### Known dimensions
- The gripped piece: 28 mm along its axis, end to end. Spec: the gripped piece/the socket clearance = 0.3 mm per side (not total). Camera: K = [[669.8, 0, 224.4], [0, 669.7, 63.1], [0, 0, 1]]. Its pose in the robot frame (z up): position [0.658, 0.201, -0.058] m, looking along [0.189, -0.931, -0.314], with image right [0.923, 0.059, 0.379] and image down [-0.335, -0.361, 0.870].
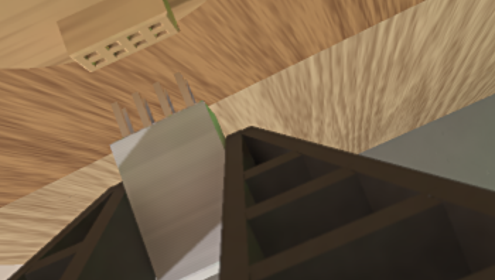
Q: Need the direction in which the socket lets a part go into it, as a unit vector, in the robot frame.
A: [0.00, 0.00, -1.00]
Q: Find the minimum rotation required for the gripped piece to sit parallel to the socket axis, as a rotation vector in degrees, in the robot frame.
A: [5, 0, 0]
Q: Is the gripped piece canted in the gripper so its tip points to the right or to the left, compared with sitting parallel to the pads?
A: Left
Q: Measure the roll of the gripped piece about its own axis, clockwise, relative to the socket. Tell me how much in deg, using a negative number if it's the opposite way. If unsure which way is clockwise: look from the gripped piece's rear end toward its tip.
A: -1.1
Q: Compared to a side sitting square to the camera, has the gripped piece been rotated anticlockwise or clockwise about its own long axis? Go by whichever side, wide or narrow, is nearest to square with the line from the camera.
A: Anticlockwise
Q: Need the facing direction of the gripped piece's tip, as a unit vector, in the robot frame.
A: [0.00, -0.08, -1.00]
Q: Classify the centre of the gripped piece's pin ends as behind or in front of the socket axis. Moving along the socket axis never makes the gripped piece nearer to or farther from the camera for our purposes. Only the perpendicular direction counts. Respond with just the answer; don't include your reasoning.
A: Behind
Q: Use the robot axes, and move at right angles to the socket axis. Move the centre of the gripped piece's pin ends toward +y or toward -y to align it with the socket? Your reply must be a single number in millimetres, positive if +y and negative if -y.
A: 3.4
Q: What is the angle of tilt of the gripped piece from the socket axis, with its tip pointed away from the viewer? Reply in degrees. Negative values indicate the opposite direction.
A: 4.6
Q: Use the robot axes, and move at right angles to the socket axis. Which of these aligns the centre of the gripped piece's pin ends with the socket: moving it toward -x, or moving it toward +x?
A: -x
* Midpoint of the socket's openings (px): [127, 44]
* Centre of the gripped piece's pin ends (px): [149, 92]
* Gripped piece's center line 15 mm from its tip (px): [184, 181]
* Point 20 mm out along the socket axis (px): [174, 166]
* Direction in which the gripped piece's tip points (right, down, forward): [-0.38, -0.84, 0.39]
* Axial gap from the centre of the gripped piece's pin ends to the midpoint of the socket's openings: 7.2 mm
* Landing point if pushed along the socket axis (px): [133, 51]
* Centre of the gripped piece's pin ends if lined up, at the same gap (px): [143, 86]
